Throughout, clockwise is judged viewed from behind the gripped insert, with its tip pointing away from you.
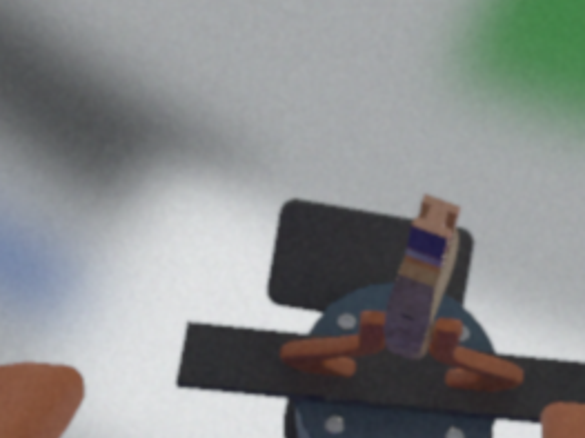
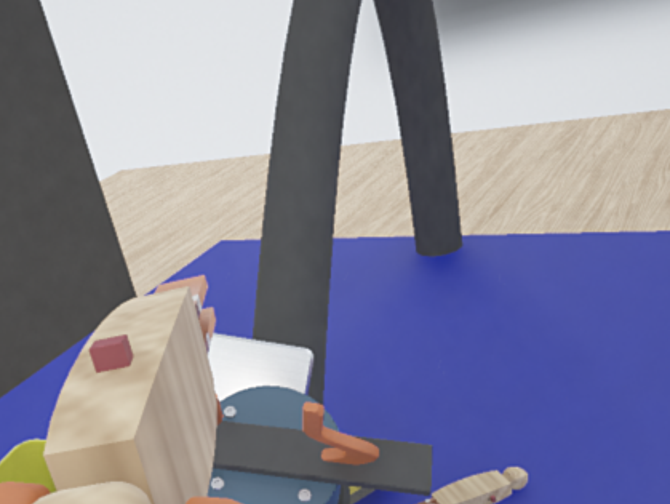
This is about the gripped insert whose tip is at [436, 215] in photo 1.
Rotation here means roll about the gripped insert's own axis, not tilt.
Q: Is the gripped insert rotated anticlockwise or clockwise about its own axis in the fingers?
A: Anticlockwise
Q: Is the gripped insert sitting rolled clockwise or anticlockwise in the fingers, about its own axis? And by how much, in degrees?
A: Anticlockwise, 15.8 deg
